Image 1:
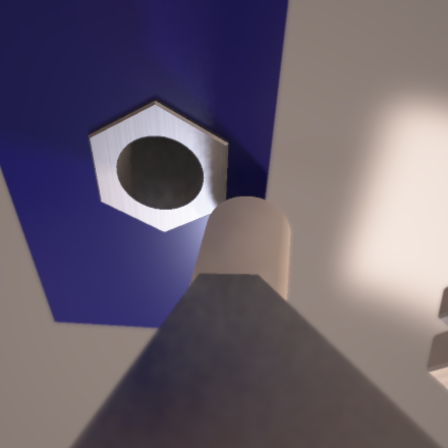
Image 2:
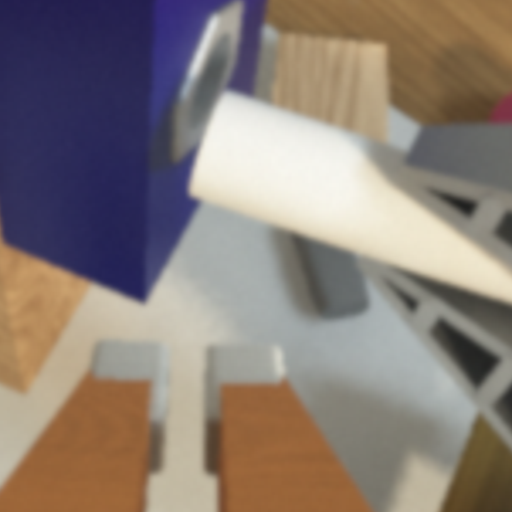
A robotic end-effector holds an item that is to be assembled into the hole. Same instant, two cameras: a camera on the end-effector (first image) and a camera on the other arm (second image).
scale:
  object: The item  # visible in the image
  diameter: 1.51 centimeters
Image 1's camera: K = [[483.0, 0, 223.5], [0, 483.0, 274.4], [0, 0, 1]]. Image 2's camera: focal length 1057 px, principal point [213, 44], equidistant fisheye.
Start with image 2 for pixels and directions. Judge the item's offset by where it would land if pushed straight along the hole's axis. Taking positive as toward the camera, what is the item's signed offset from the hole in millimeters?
+15 mm
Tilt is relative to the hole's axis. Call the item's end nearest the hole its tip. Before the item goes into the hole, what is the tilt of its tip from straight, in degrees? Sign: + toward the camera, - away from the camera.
+6°
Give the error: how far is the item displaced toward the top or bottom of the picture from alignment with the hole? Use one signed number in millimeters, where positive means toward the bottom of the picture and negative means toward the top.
+8 mm
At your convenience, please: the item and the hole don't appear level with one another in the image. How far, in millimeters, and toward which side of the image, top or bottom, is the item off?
Toward the bottom, 8 mm
